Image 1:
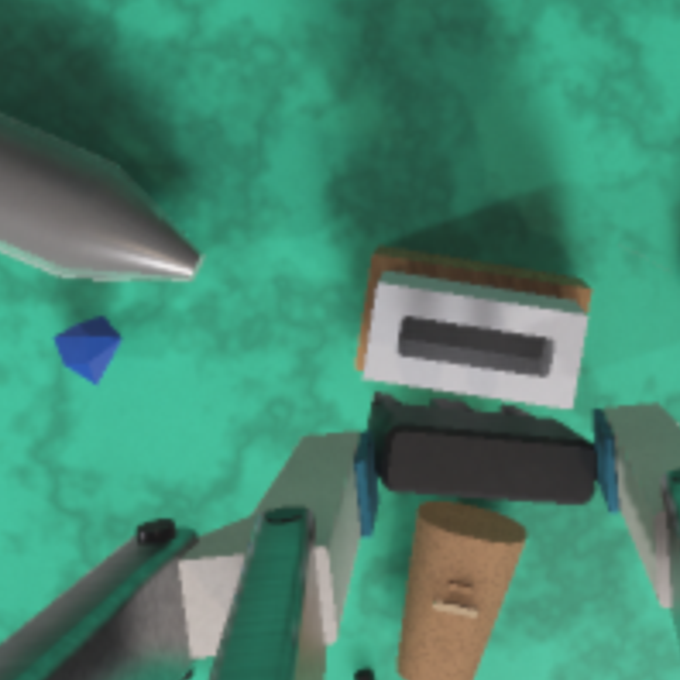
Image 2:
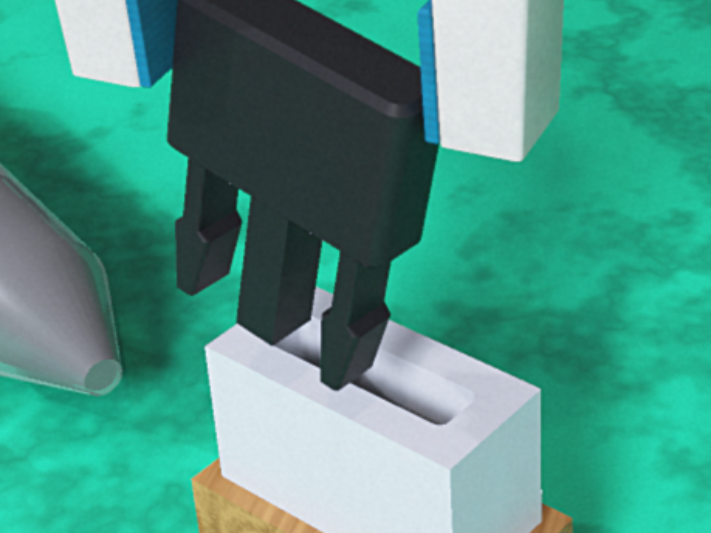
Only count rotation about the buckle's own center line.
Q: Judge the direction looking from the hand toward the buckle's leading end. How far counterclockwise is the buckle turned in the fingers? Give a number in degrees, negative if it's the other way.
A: -13
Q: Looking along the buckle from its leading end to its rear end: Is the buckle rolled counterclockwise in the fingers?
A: yes
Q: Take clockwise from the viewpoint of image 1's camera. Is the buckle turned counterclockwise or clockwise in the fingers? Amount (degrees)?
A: 13° clockwise
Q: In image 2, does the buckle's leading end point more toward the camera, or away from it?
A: away
